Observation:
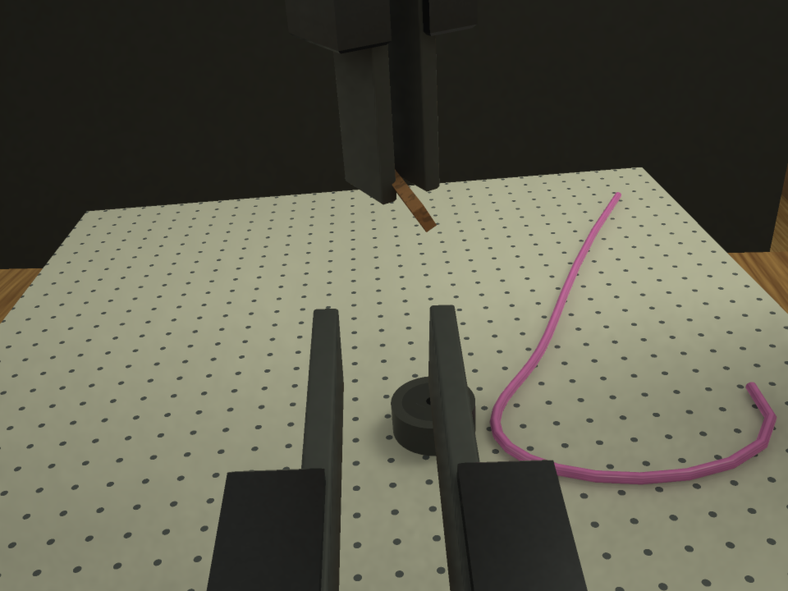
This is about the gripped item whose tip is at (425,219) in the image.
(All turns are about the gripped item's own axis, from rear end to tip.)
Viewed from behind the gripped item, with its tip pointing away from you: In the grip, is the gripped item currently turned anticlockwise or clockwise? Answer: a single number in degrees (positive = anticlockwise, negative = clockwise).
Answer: -28
